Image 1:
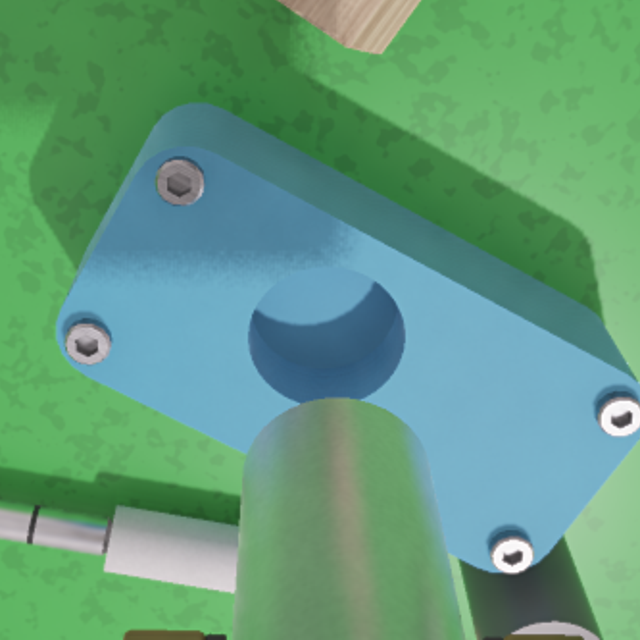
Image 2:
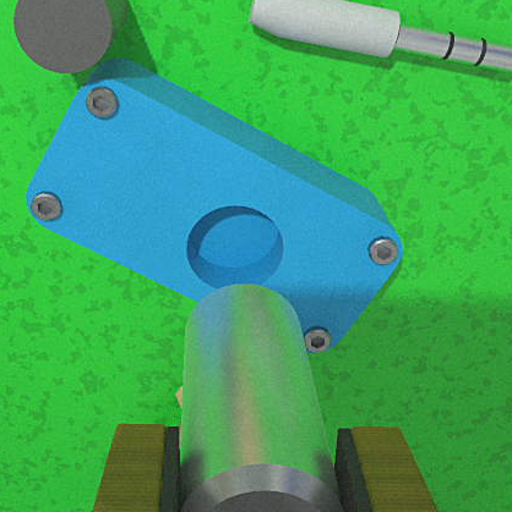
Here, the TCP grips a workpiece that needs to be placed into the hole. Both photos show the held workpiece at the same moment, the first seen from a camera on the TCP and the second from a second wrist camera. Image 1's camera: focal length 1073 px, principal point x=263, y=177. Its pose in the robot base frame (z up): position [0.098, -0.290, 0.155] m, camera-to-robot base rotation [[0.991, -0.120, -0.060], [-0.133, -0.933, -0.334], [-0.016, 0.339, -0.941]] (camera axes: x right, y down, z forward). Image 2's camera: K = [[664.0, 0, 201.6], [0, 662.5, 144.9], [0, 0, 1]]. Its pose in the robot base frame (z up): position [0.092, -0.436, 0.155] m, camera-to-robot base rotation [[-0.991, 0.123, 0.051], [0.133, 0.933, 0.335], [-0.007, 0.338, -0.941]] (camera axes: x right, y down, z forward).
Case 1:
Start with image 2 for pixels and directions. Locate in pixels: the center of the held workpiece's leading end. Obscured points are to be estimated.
x=242, y=327
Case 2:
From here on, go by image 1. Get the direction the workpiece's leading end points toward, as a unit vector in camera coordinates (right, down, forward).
[0.02, -0.34, 0.94]
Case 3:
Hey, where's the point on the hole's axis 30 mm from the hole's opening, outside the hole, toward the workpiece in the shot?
x=337, y=465
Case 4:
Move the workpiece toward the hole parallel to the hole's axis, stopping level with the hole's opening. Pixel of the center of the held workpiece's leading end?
x=325, y=340
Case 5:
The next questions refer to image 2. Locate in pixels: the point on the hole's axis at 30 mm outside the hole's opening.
x=241, y=328
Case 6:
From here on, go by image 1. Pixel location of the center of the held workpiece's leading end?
x=335, y=469
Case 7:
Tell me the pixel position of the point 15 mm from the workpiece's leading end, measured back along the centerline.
x=341, y=557
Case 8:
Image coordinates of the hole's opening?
x=326, y=338
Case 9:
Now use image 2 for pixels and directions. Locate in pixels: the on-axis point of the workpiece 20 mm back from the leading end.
x=249, y=403
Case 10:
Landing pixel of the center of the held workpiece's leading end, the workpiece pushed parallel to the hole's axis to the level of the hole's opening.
x=235, y=248
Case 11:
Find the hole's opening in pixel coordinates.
x=234, y=249
